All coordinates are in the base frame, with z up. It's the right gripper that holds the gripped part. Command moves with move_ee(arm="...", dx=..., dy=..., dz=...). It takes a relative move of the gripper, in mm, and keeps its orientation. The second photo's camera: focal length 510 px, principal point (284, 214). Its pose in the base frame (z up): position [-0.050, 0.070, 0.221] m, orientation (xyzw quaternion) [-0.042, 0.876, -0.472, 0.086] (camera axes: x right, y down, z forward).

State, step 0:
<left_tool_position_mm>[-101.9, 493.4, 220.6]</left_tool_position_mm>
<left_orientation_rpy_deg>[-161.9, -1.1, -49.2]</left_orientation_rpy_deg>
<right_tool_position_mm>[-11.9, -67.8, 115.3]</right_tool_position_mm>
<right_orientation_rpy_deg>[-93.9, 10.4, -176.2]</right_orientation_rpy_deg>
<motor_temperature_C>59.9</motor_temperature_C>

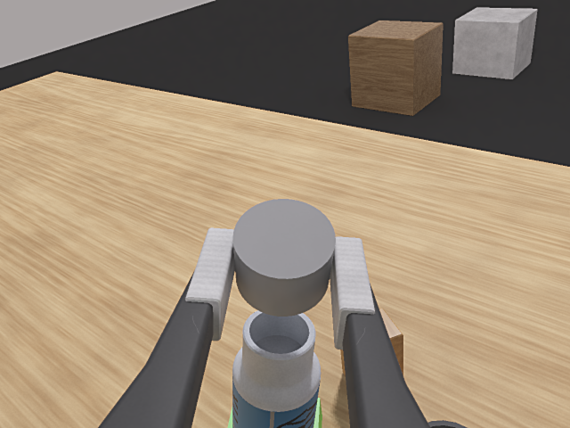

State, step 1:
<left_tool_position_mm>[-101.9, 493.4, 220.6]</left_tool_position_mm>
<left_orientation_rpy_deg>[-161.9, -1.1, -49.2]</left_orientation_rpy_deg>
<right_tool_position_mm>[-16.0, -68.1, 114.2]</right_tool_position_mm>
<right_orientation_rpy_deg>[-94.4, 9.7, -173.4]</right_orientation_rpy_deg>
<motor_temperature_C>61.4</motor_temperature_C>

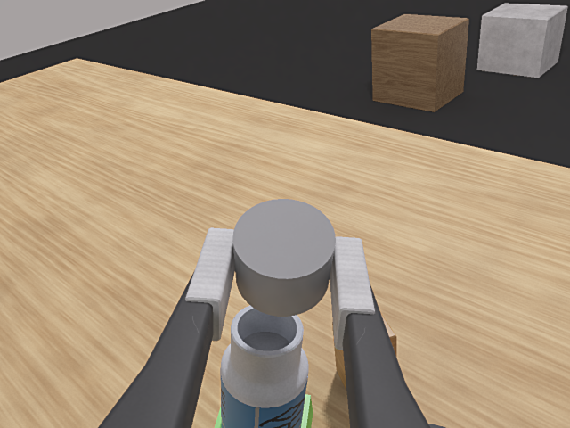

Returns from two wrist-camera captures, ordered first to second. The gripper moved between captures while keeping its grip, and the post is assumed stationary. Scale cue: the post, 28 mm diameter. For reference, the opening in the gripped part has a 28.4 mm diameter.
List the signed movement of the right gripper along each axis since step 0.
[-4.1, -0.3, -1.1]

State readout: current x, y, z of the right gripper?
[-16.0, -68.1, 114.2]

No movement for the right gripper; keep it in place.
move_ee(arm="right", dx=0.0, dy=0.0, dz=0.0)

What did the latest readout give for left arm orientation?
[-161.9, -1.1, -49.2]
